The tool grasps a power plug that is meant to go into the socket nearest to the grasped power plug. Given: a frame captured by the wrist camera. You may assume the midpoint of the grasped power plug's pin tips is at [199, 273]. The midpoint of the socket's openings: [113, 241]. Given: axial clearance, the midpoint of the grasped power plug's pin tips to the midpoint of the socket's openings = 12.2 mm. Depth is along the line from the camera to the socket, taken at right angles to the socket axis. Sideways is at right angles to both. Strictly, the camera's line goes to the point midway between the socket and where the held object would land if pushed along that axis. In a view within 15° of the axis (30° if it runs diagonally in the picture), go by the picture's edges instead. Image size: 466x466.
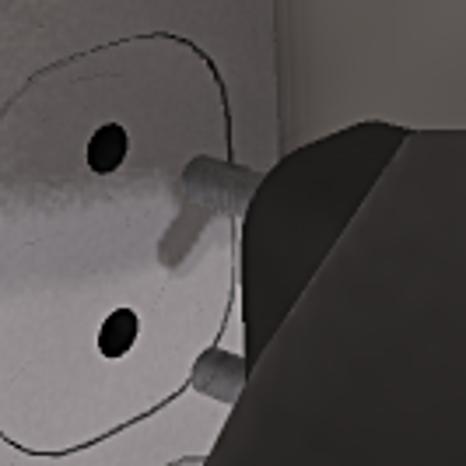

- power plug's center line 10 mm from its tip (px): [276, 300]
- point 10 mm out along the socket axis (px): [183, 267]
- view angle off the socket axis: 44°
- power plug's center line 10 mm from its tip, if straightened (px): [276, 301]
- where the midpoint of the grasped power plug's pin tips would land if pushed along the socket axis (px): [113, 242]

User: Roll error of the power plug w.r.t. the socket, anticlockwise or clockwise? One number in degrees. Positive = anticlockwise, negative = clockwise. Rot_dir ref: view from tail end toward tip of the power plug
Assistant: 0

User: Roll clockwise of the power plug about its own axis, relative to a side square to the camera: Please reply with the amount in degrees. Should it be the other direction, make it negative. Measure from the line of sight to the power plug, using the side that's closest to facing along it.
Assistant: -34
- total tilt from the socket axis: 0°
